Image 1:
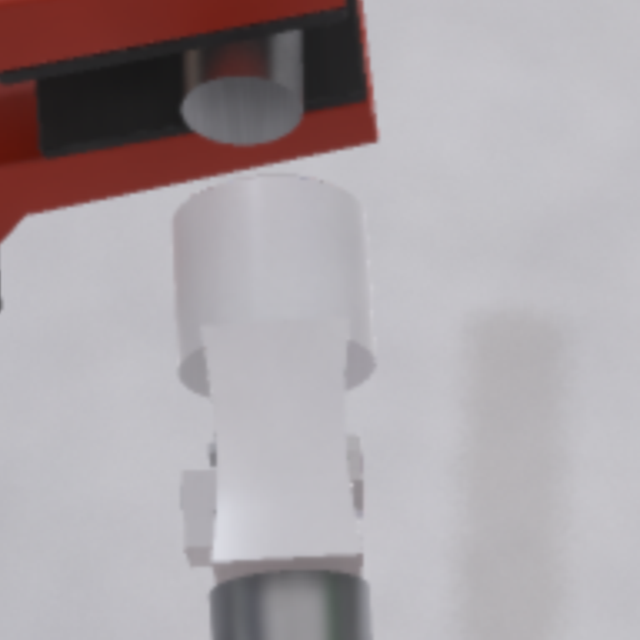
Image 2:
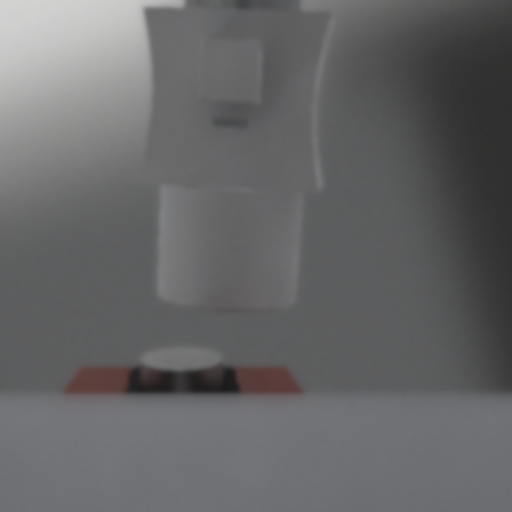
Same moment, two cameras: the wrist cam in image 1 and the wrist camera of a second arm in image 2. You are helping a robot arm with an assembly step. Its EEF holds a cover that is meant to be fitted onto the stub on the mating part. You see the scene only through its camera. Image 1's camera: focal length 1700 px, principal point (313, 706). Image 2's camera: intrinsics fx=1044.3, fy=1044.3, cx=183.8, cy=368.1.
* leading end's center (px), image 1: (268, 220)
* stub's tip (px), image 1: (242, 111)
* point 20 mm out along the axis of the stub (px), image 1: (242, 331)
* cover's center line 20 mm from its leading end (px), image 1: (281, 442)
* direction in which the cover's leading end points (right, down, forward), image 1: [-0.06, -0.98, 0.18]
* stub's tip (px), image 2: (181, 358)
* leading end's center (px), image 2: (226, 298)
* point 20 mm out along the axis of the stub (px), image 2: (179, 193)
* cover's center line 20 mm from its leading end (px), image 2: (235, 129)
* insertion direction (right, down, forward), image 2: [0.01, 0.96, 0.29]
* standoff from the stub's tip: 7 mm
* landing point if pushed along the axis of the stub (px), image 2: (226, 355)
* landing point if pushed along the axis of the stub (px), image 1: (268, 145)

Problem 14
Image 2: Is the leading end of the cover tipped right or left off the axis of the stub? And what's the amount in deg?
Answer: 3° left

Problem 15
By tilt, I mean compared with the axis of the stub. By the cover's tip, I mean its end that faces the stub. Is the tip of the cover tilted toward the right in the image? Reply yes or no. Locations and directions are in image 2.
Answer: no

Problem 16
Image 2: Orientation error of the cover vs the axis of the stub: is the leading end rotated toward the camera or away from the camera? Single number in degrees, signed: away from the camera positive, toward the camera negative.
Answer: -2

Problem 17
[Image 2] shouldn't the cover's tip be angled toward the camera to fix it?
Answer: no

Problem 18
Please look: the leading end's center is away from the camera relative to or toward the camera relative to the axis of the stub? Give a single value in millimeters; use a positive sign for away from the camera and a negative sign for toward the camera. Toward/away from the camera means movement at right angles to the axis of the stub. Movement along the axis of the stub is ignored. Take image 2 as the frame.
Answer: 1

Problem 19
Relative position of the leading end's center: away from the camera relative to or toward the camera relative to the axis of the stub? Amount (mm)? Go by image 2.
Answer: 1 mm away

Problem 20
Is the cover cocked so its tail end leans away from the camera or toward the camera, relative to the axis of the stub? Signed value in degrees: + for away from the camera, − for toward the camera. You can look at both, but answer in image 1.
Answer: 3
